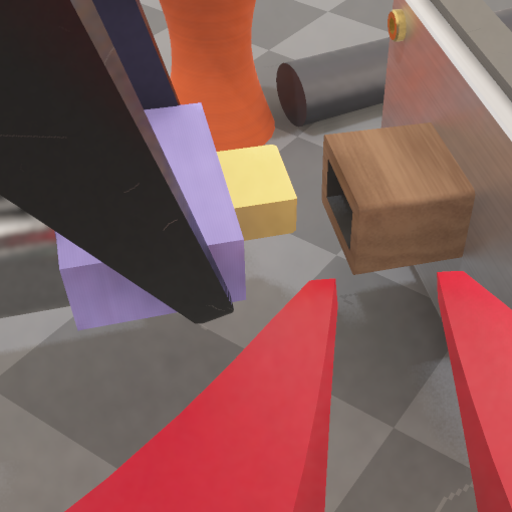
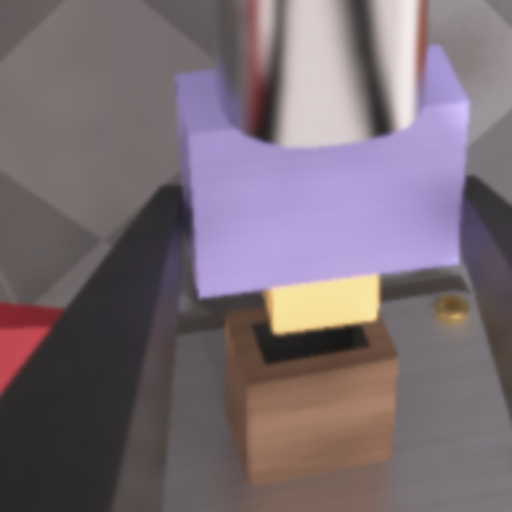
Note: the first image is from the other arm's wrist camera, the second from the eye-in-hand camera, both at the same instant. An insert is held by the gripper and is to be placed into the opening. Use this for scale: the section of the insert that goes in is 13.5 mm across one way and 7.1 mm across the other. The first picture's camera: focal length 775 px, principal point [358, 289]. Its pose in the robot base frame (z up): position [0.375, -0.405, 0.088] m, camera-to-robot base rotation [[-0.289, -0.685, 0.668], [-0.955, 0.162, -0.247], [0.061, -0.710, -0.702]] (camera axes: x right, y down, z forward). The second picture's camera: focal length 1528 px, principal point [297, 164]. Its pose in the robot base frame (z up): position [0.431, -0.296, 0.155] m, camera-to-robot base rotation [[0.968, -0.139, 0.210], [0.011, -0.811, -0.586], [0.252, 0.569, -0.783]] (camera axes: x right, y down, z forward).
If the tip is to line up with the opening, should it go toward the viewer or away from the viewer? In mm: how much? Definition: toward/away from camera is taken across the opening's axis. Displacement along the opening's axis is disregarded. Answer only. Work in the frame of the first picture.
Away, 3 mm
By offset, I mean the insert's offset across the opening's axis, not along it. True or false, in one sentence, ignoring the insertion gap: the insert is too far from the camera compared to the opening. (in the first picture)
False, it is not too far from the camera.
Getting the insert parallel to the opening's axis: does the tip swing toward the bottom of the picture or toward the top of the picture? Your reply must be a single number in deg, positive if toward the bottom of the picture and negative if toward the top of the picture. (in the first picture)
1
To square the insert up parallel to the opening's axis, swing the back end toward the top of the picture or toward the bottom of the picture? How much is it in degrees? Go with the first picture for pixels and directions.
Up, 1 degree
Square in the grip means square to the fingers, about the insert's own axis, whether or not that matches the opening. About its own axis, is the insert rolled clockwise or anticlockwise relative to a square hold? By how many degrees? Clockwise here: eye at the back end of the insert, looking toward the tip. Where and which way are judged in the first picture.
Anticlockwise, 9 degrees
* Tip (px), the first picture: [286, 187]
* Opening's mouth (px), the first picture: [338, 204]
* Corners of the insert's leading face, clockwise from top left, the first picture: [276, 146], [297, 198], [296, 230], [276, 178]
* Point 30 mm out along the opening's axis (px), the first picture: [155, 229]
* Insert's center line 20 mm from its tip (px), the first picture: [159, 206]
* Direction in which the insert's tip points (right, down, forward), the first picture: [0.95, -0.18, 0.26]
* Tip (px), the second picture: [320, 309]
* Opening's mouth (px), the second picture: [310, 335]
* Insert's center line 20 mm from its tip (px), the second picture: [319, 186]
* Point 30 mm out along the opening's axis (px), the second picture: [314, 155]
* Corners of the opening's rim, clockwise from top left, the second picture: [250, 324], [353, 307], [371, 347], [264, 365]
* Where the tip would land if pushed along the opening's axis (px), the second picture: [318, 360]
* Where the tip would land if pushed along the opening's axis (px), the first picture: [340, 180]
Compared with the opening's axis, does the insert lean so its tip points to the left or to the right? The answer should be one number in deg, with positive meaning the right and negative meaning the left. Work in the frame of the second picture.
1
